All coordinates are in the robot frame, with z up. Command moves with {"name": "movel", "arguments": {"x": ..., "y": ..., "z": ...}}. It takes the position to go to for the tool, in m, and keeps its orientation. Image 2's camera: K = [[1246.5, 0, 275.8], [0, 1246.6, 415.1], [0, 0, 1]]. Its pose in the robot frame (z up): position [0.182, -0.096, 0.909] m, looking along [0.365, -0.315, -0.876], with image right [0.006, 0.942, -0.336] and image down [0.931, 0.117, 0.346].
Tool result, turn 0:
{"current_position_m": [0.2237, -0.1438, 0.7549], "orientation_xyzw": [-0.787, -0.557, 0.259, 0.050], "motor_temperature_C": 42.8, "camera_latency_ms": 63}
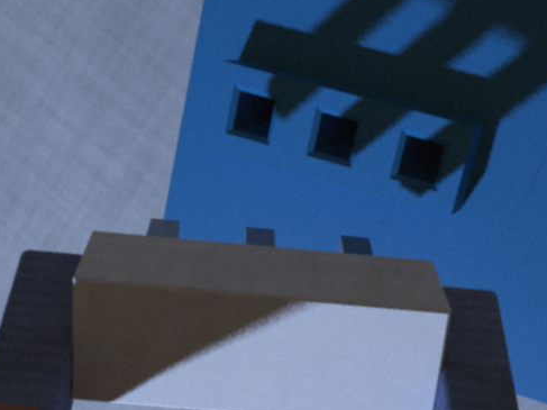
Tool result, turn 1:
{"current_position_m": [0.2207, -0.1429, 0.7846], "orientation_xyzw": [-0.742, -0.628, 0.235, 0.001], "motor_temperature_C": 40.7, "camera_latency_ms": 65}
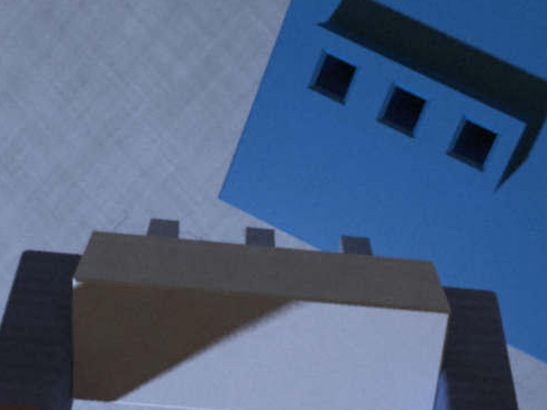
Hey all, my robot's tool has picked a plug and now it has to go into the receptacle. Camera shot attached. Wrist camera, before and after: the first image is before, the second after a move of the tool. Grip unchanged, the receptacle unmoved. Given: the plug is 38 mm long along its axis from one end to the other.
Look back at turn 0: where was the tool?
[0.2237, -0.1438, 0.7549]
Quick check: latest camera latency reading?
65 ms
